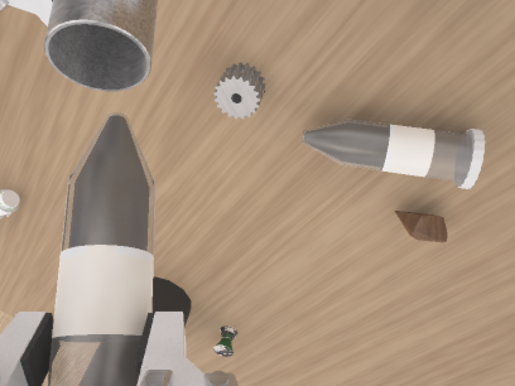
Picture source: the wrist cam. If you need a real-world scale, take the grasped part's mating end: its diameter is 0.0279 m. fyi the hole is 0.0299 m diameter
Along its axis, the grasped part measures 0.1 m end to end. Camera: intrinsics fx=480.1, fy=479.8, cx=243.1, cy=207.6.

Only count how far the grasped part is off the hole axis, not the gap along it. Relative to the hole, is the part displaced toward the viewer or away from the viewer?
Away from the viewer
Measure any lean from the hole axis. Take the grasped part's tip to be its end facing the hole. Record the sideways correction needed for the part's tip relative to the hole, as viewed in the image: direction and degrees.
Right, 3.0°
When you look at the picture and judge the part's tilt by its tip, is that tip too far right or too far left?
The tip is too far left.
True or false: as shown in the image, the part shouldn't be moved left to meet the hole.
False
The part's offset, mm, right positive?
8 mm
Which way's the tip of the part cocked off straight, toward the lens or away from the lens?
Toward
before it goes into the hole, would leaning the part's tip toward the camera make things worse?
yes
